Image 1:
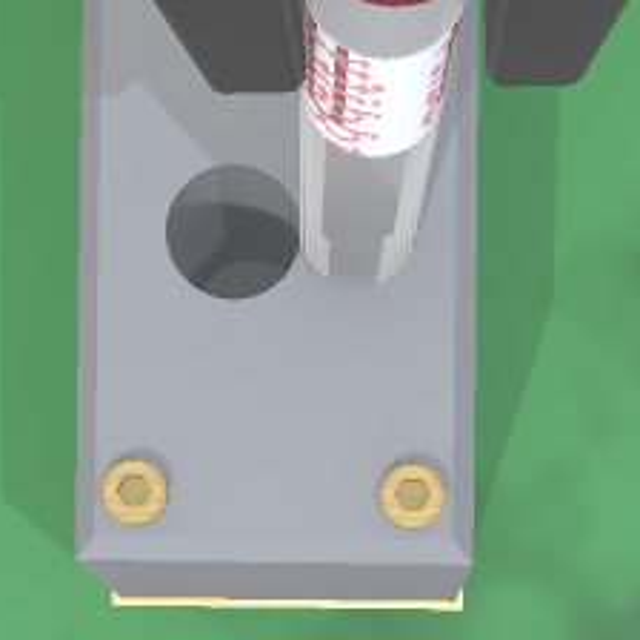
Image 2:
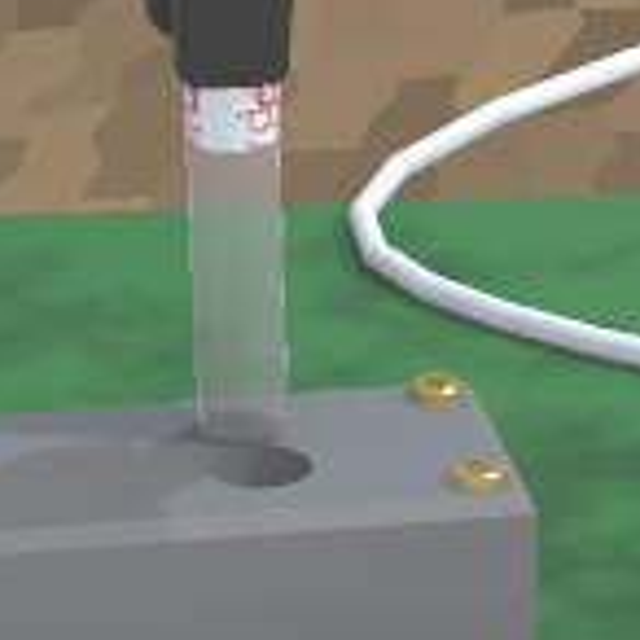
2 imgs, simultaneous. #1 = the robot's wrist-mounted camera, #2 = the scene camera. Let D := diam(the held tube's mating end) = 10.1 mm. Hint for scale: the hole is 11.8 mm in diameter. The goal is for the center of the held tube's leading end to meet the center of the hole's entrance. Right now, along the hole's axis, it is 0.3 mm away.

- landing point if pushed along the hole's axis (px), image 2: x=243, y=428
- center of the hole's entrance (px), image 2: x=259, y=466

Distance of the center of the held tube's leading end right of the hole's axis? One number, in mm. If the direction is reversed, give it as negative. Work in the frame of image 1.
10.7
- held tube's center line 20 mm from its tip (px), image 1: x=365, y=152
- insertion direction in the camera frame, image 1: [-0.02, 0.01, 1.00]

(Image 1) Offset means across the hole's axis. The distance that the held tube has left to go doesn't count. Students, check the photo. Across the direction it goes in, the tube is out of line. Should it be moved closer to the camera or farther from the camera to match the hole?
Farther

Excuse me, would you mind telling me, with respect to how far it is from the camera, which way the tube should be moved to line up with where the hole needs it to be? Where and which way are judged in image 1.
Farther from the camera

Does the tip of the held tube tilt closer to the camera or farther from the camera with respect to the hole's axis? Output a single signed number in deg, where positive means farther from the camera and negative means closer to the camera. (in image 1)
-1
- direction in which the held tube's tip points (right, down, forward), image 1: [-0.05, 0.03, 1.00]
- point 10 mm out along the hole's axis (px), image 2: x=258, y=381
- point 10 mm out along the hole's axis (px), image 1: x=225, y=196

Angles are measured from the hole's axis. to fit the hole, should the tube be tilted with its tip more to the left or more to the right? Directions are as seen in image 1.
right
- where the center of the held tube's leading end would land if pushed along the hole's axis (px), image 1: x=356, y=234
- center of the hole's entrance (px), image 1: x=233, y=231
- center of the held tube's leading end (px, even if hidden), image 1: x=356, y=232
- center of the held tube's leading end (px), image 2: x=243, y=425
